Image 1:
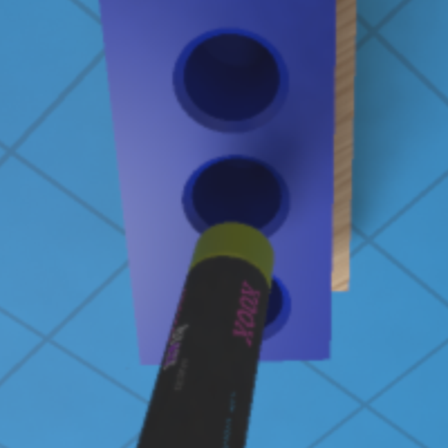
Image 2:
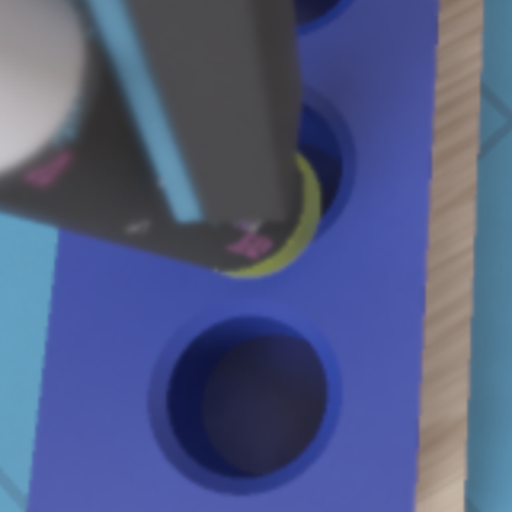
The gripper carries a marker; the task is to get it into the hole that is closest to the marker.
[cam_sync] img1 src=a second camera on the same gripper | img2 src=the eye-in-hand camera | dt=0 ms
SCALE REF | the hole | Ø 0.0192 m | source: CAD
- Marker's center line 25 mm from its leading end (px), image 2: (200, 180)
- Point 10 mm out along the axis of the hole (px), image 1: (233, 229)
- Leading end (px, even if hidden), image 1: (235, 251)
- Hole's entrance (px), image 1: (236, 201)
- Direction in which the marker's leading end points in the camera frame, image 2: [0.01, 0.20, 0.98]
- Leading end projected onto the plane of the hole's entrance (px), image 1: (237, 228)
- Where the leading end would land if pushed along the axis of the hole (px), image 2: (260, 218)
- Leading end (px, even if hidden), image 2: (252, 207)
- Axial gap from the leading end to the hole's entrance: 8.5 mm
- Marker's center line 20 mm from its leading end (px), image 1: (219, 322)
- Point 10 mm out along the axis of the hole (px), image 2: (254, 148)
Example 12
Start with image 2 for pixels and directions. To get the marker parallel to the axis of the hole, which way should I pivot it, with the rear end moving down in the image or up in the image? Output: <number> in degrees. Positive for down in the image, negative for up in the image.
-3
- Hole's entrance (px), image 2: (263, 165)
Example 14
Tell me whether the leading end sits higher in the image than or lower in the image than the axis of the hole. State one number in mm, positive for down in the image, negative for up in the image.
6.6
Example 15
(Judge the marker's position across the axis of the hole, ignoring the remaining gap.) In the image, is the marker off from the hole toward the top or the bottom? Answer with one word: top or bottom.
bottom
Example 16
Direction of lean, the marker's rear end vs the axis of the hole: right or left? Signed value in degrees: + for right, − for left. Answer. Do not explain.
-5
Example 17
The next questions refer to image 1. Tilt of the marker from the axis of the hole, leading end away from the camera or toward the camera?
Toward
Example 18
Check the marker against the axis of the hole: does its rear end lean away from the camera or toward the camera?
Away
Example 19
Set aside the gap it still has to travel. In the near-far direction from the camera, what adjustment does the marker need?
Move it nearer the camera.
